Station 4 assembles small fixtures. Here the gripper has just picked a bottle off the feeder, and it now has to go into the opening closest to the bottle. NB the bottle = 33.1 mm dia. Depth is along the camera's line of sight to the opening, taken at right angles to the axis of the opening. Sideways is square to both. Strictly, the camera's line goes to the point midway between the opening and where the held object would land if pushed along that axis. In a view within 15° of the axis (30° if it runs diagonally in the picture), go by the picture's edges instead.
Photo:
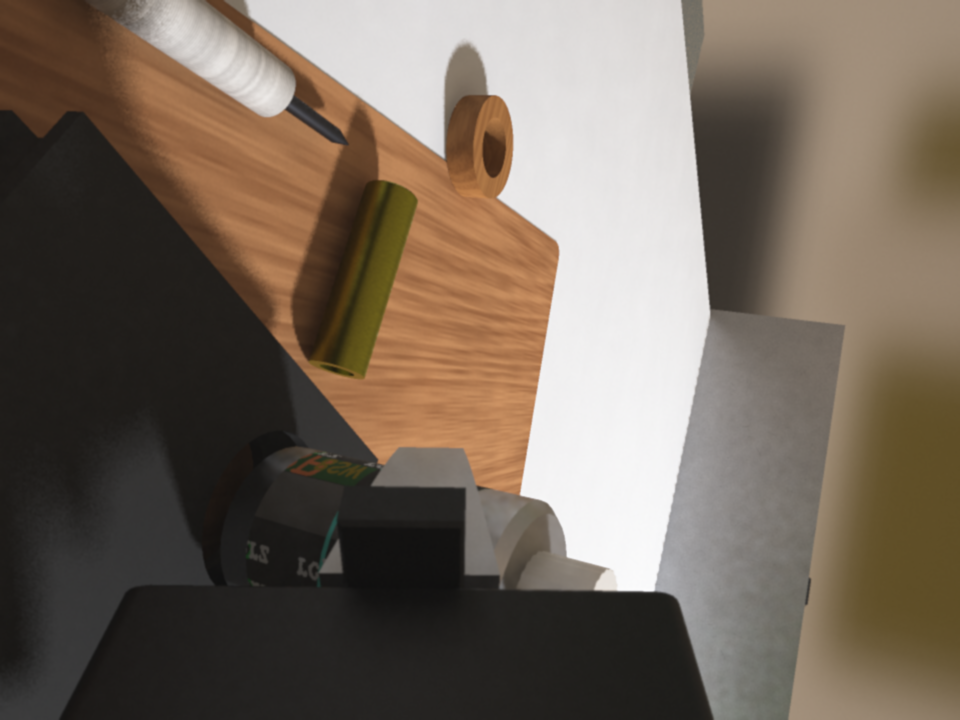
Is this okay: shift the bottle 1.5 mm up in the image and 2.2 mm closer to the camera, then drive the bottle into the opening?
No. That move goes the wrong way. Swing the bottle's rear end 6° farther from the camera, pivoting on its leading end. Shift the bottle 1.5 mm up in the image and 2.2 mm farther from the camera. Then slide it straight in.
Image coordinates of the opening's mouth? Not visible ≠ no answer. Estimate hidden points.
(265, 512)
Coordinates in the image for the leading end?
(277, 523)
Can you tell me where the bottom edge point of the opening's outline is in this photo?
(234, 595)
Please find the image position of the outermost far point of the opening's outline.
(308, 525)
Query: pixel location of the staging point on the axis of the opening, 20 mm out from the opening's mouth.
(342, 535)
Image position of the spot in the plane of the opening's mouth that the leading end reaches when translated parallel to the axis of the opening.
(256, 517)
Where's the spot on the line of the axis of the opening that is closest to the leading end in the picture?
(286, 518)
